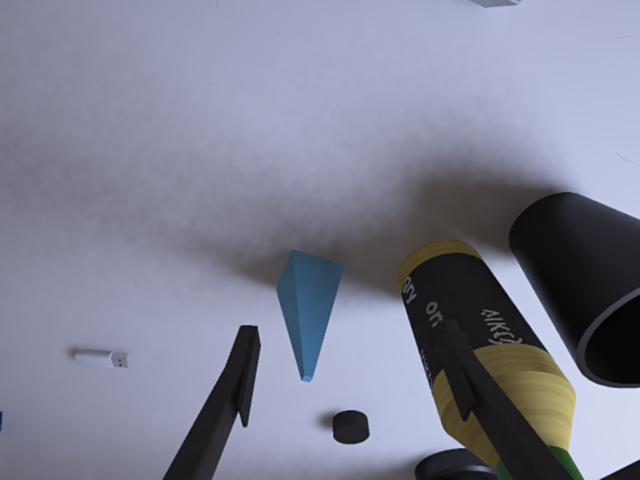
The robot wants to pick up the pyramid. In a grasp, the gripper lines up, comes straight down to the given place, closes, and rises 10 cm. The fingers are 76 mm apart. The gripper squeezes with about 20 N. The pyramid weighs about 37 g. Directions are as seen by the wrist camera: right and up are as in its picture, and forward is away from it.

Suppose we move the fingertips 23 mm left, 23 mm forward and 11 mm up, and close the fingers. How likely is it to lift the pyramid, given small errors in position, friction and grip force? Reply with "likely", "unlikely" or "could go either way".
unlikely

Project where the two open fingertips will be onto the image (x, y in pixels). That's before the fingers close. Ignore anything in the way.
(222, 300) and (374, 296)
